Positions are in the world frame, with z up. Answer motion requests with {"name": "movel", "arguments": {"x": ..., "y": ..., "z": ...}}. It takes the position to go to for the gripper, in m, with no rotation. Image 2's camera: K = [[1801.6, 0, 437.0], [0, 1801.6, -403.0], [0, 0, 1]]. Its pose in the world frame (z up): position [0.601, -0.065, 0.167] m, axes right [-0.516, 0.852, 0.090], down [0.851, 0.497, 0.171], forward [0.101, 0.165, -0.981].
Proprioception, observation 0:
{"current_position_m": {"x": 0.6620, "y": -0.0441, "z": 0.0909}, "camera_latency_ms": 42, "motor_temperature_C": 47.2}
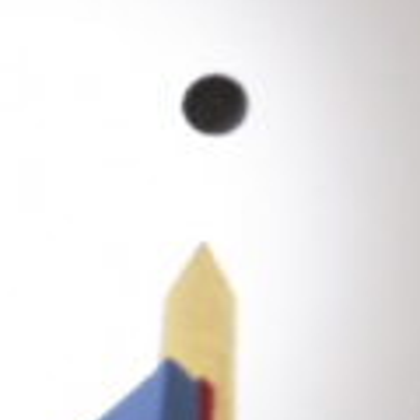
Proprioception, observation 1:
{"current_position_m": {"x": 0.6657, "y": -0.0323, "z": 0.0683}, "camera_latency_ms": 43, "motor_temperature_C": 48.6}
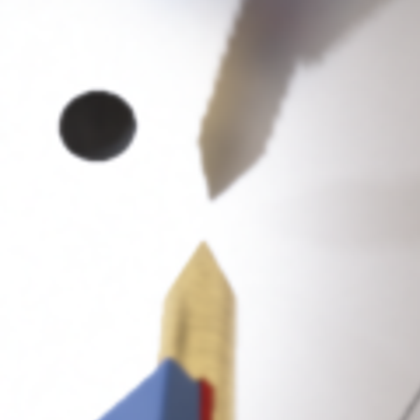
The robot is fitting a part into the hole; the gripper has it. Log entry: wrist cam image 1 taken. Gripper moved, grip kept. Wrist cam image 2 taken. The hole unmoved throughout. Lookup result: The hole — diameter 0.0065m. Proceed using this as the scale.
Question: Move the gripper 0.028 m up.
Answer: {"name": "movel", "arguments": {"x": 0.6657, "y": -0.0323, "z": 0.0963}}
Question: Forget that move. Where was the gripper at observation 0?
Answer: {"x": 0.6620, "y": -0.0441, "z": 0.0909}
